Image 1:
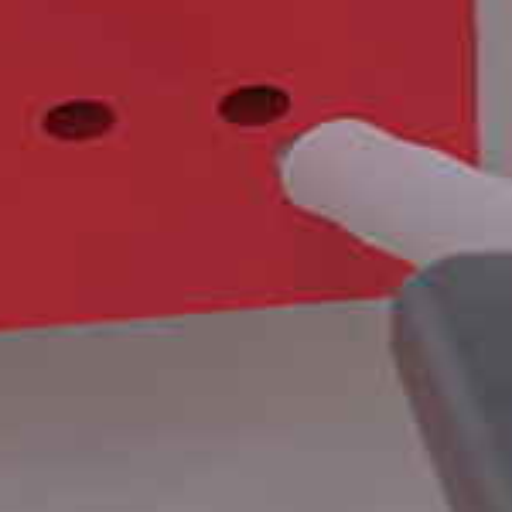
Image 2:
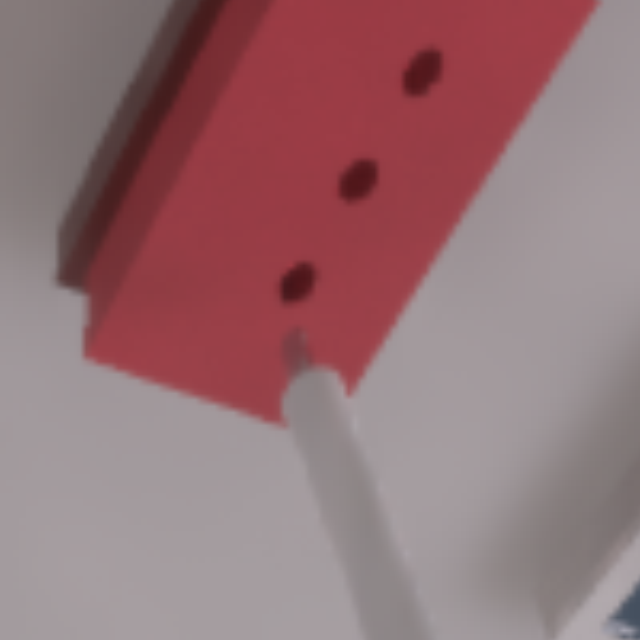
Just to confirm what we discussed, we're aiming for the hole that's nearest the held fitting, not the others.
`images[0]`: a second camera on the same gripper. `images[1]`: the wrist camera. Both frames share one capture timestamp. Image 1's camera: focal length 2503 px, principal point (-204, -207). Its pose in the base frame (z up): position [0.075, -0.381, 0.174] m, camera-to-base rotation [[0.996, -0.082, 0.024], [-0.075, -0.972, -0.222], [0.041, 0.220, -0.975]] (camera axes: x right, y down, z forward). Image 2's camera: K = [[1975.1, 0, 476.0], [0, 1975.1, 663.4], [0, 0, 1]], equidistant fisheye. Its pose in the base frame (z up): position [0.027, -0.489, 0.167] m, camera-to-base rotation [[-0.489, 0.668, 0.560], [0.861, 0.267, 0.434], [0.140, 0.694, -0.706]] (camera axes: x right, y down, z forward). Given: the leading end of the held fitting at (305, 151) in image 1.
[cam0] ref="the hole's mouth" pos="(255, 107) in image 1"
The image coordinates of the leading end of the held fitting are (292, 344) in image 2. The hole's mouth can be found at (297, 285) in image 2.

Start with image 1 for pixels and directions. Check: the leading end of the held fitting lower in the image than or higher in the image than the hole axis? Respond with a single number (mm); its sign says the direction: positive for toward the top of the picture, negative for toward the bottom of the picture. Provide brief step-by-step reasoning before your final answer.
Leading end at (305, 151), hole at (255, 107)
Gap along the axis ≈ 7.3 mm
Pushed straight in, it lands at (277, 110)
Its miss has a component of 3.3 px toward the bottom of the picture
Scale that way ≈ 14.85 px/mm
Offset = 3.3 / 14.85 = 0.2 mm
So: -0.2
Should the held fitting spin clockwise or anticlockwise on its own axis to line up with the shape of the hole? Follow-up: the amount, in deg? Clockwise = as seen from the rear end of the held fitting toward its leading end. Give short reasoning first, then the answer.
Across its leading end, its midline runs from (275, 164) to (334, 138)
Matched to the hole, that would run from (273, 154) to (336, 148)
So it's rolled about 17° anticlockwise
So: Clockwise, 17°
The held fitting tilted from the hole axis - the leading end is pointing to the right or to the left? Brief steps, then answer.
Leading end at (305, 151)
30 mm back along its center line: (475, 230)
If it were straight, that would be at (450, 369)
The difference has a component of 21.8 px to the right
At about 20.08 px/mm, that's 21.8 / 20.08 = 1.1 mm
Its rear end leans asin(1.1 / 30) = 2° that way, so its leading end points to the left
So: Left
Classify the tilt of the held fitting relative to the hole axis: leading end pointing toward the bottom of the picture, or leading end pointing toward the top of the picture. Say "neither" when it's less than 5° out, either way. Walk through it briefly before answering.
Leading end at (305, 151)
30 mm back along its center line: (475, 230)
If it were straight, that would be at (450, 369)
The difference has a component of 131.5 px toward the top of the picture
At about 18.94 px/mm, that's 131.5 / 18.94 = 6.9 mm
Its rear end leans asin(6.9 / 30) = 13° that way, so its leading end points toward the bottom of the picture
So: Down
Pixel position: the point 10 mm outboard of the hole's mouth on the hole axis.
(291, 164)
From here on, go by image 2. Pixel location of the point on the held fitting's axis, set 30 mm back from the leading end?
(393, 617)
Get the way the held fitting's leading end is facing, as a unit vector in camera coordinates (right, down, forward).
[-0.31, -0.77, 0.56]
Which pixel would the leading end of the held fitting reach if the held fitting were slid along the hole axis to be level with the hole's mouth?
(286, 296)
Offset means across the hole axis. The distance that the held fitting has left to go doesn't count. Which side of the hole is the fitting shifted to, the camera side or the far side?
The far side, 1.0 mm.
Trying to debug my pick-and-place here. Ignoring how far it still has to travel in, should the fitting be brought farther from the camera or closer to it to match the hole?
Closer
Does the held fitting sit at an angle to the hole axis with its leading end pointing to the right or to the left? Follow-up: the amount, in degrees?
Left, 9°
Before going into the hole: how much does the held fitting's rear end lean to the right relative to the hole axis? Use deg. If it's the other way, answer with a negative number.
9
